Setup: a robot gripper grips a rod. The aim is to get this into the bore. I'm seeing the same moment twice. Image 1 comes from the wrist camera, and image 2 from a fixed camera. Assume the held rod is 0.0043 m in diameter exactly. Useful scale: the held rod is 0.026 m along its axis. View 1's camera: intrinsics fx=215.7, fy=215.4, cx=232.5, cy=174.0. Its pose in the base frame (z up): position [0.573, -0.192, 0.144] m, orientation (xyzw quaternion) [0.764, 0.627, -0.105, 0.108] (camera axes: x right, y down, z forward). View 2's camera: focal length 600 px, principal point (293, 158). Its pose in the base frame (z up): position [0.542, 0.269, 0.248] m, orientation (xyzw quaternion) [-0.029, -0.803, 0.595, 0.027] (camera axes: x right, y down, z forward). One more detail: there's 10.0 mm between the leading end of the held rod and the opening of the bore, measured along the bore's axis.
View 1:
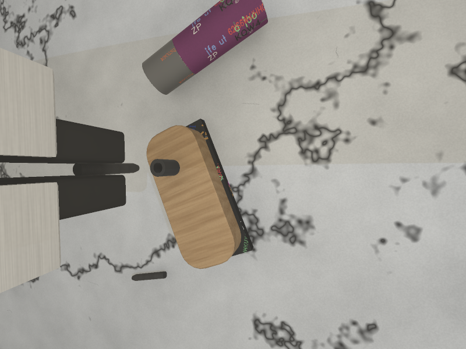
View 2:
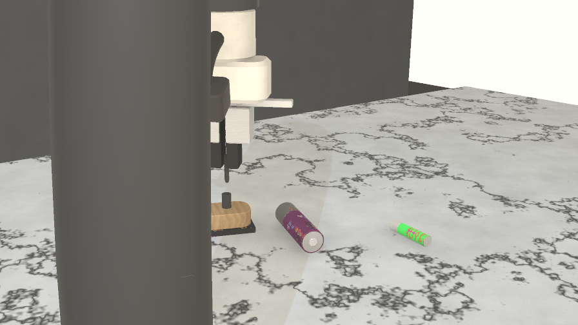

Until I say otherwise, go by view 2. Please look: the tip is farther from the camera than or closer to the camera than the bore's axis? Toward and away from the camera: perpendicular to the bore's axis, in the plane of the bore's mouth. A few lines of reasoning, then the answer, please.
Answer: View 2: tip at (227, 182), bore at (226, 193)
View 1: tip at (137, 167), bore at (157, 167)
Let g be the gap along the axis, d the offset away from view 2's camera, and s the offset to the right in view 2
s ≈ 0.8 mm
In view 2 it looks 10.5 mm out along the axis: 0.94 g + 0.34 d = 10.5
In view 1 it looks 8.7 mm out along the axis: 0.59 g + 0.78 d + 0.18 s = 8.7
Solving: g = 9.9 mm, d = 3.5 mm
Answer: Farther
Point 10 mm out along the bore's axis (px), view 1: (143, 167)
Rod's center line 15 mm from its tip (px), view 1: (107, 168)
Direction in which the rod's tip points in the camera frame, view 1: [0.33, -0.05, 0.94]
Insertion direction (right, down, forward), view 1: [0.30, -0.03, 0.95]
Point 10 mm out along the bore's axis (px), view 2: (226, 183)
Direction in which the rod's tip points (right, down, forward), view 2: [0.00, 0.97, 0.25]
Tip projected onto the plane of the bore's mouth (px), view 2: (227, 192)
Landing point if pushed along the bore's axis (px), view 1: (151, 167)

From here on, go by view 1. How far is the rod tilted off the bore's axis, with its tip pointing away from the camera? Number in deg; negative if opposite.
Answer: -2

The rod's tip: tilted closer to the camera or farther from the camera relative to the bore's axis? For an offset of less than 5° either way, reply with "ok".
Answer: ok
